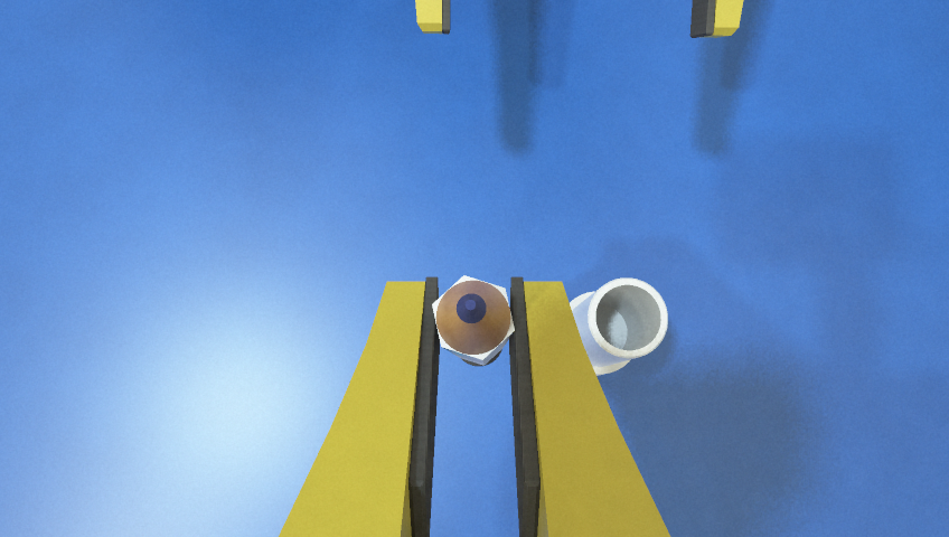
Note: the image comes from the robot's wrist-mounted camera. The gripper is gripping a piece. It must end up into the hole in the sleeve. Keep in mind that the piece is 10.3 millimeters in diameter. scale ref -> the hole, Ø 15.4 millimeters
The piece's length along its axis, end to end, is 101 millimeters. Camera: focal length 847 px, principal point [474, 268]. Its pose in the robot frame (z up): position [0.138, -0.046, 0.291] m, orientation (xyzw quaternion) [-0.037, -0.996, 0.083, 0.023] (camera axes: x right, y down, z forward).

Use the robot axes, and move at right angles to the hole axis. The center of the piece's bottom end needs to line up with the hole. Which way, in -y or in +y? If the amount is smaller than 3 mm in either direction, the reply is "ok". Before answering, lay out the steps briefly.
Move right ≈ 35.5 mm, along [-1.00, 0.08, 0.00]
Move down in the image ≈ -7.0 mm, along [0.08, 1.00, 0.00]
y: 35.5 × 0.08 + -7.0 × 1.0 = -4.2 mm
Answer: -y
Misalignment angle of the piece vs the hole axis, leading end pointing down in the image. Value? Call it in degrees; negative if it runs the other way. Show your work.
Leading end at [479, 342]
50 mm back along its center line: [476, 331]
If it were straight, that would be at [493, 316]
The difference has a component of 14.2 px down in the image
At about 6.32 px/mm, that's 14.2 / 6.32 = 2.2 mm
Its tail end leans asin(2.2 / 50) = 3° that way, so its leading end points up in the image
Answer: -3
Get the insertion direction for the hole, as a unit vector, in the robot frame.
[0.00, 0.00, -1.00]
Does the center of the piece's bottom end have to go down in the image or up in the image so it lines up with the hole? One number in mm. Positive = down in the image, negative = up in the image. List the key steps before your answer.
Leading end at [479, 342], hole at [628, 317]
Gap along the axis ≈ 12.5 mm
Pushed straight in, it lands at [476, 346]
Its miss has a component of 30.0 px down in the image
Scale that way ≈ 4.3 px/mm
Offset = 30.0 / 4.3 = 7.0 mm
Answer: -7.0
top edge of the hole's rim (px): [627, 284]
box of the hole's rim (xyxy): [595, 285, 660, 350]
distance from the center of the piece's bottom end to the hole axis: 36.2 mm
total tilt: 4°
